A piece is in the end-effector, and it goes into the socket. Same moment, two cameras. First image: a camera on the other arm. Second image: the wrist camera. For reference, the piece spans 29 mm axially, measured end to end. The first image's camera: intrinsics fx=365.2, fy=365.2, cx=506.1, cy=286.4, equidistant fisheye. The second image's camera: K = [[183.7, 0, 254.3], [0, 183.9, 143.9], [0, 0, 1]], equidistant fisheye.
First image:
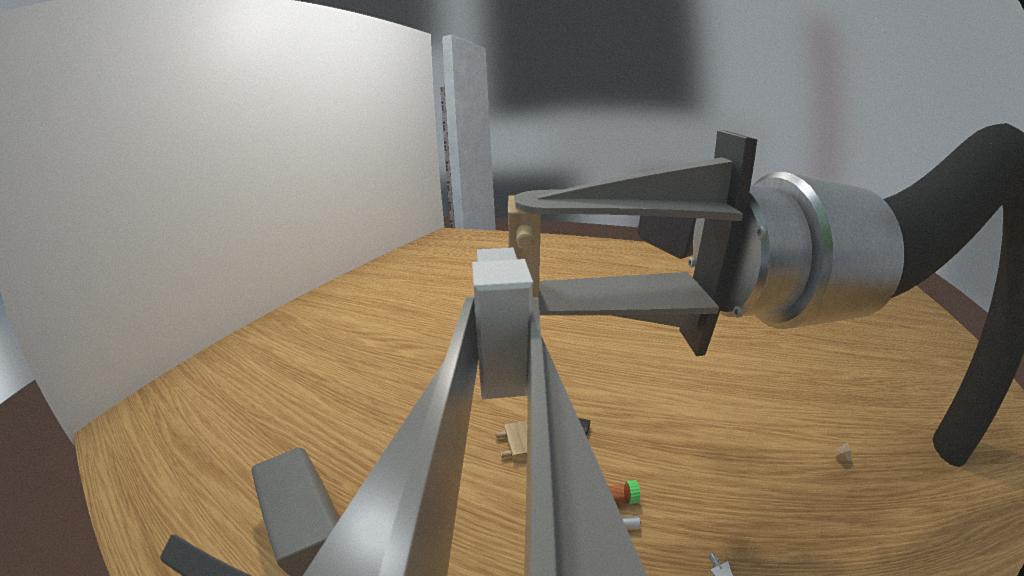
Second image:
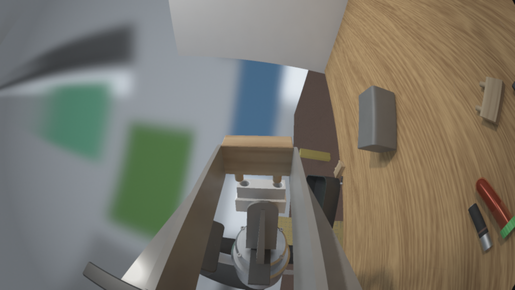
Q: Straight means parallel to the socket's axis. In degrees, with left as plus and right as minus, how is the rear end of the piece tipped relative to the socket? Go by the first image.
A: -7°
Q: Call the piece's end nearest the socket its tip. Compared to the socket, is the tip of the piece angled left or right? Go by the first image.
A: Left.
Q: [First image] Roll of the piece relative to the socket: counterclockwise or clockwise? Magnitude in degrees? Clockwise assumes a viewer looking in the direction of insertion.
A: clockwise, 1°
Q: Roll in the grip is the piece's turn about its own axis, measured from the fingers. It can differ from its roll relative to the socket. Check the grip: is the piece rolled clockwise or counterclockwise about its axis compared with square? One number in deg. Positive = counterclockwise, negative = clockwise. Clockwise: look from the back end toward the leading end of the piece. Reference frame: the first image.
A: 0
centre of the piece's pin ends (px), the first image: [525, 275]
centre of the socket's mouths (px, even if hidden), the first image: [496, 299]
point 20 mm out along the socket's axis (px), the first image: [491, 269]
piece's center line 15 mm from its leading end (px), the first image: [523, 255]
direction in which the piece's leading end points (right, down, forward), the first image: [-0.01, 0.51, -0.86]
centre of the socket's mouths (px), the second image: [261, 183]
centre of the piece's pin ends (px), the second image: [258, 180]
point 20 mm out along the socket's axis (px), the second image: [262, 159]
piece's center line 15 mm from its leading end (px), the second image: [257, 161]
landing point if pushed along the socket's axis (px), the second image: [257, 193]
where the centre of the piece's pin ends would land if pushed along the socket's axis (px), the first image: [531, 292]
